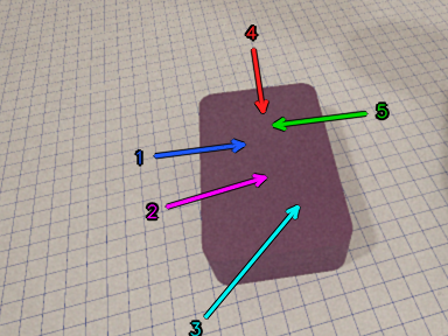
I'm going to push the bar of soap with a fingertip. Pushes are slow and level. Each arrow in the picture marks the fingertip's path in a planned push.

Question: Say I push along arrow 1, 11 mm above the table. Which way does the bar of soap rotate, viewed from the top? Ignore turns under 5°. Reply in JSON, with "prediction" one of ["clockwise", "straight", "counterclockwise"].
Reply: {"prediction": "clockwise"}
